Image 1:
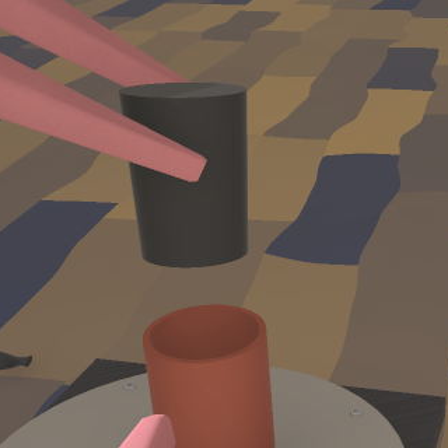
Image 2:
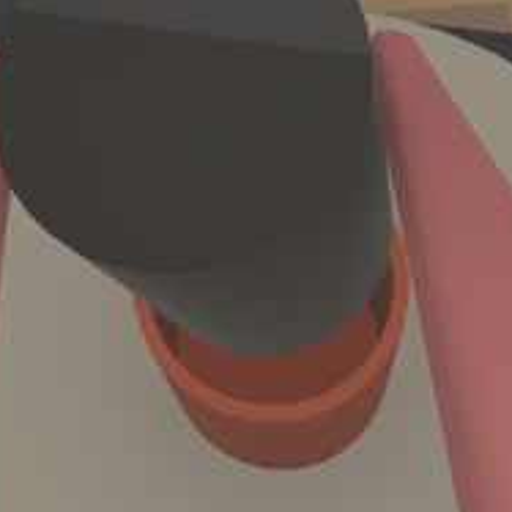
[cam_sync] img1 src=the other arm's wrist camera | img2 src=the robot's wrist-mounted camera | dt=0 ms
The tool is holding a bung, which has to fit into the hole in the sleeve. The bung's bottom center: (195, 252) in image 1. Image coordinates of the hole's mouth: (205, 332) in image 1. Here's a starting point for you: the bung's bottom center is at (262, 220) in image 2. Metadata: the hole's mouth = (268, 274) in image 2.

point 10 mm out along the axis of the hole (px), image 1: (201, 302)
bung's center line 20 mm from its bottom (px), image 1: (190, 182)
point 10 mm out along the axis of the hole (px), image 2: (266, 254)
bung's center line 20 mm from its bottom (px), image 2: (229, 165)
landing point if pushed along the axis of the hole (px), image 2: (268, 275)
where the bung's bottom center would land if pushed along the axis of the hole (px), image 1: (204, 332)
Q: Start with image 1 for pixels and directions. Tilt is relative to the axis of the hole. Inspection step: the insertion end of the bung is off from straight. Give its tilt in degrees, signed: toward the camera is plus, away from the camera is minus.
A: 7°
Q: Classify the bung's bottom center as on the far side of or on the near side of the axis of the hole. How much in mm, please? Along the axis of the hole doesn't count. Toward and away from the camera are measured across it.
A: 0.0 mm
